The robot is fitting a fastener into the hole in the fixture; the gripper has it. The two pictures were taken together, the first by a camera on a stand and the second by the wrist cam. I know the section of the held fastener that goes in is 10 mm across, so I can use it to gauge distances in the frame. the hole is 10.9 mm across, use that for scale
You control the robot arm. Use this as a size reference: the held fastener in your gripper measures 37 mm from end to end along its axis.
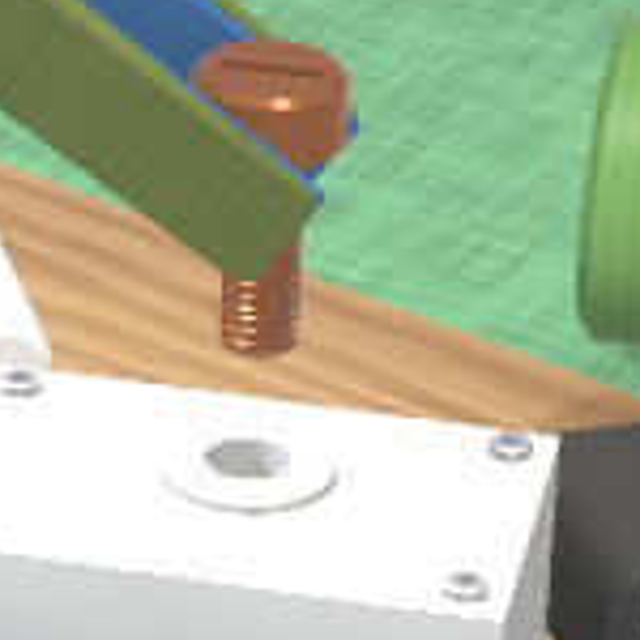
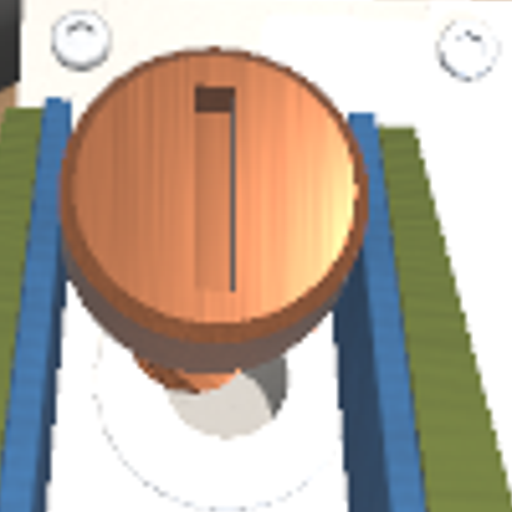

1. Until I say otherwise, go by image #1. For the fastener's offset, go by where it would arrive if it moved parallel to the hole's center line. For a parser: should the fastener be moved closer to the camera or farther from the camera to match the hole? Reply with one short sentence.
It should be moved closer to the camera.

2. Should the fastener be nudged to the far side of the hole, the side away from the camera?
No

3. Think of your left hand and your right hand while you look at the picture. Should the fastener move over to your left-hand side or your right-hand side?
It should move over to the left-hand side.
